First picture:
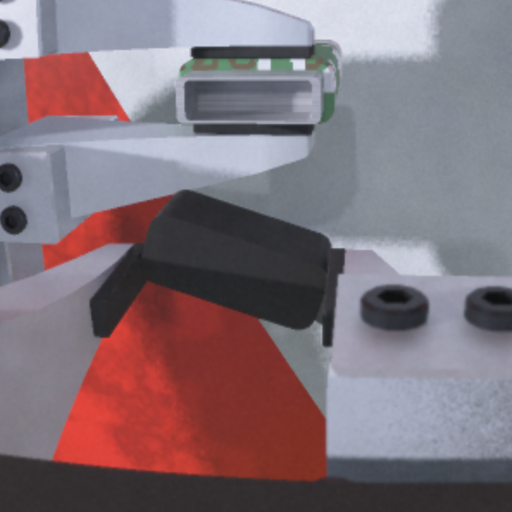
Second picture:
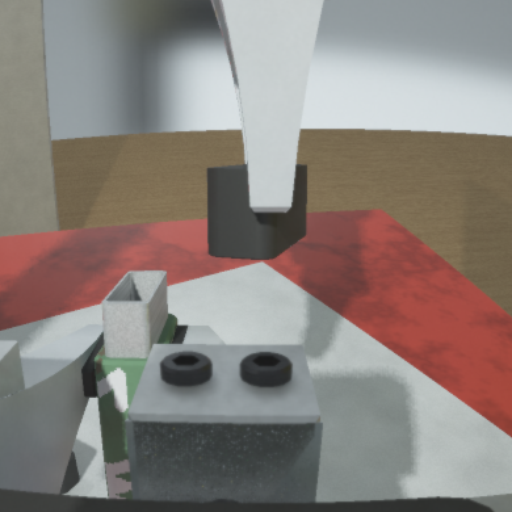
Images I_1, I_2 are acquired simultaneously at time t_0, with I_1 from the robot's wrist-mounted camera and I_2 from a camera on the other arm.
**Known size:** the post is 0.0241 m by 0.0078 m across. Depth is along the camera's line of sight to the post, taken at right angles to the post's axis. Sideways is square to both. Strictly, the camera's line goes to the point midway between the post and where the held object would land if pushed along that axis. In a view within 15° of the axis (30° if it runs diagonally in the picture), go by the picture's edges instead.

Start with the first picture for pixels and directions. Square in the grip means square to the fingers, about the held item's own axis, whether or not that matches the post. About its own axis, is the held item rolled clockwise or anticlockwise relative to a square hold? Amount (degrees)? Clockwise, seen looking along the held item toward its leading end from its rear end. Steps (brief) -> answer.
Across its leading end, its midline runs from (166, 215) to (326, 268)
Square in the fingers, that would run from (164, 239) to (330, 243)
So it's rolled about 18° clockwise
Answer: 18° clockwise
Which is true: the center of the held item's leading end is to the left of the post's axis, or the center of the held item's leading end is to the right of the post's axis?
right
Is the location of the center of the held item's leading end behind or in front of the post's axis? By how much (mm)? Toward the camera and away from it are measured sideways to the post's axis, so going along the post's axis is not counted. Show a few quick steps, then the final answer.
The first picture: leading end at (246, 241), post at (247, 100)
The second picture: leading end at (261, 244), post at (137, 285)
Let g be the gap along the axis, d the offset away from the first picture's camera, and s the offset to the right in the first picture
s ≈ 11.6 mm
In the first picture it looks 16.9 mm out along the axis: 0.22 g + 0.95 d - 0.21 s = 16.9
In the second picture it looks 6.2 mm out along the axis: 0.97 g - 0.16 d + 0.18 s = 6.2
Solving: g = 7.3 mm, d = 18.7 mm
Answer: 18.7 mm behind
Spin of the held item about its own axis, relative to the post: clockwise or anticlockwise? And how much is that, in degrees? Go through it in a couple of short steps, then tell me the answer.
Across its leading end, its midline runs from (166, 215) to (326, 268)
Matched to the post, that would run from (164, 239) to (330, 243)
So it's rolled about 18° clockwise
Answer: 18° clockwise
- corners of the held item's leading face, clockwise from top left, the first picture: (175, 184), (336, 237), (315, 297), (159, 245)
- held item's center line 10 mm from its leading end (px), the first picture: (236, 264)
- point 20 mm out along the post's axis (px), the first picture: (225, 124)
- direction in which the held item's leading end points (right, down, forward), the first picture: [0.05, -0.33, 0.94]
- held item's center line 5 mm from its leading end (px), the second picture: (262, 215)
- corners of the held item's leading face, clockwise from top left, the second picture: (202, 256), (253, 231), (308, 234), (272, 261)
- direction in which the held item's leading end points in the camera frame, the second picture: [0.01, 0.96, 0.27]
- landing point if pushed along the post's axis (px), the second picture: (261, 285)
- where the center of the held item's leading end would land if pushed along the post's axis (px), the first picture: (252, 227)
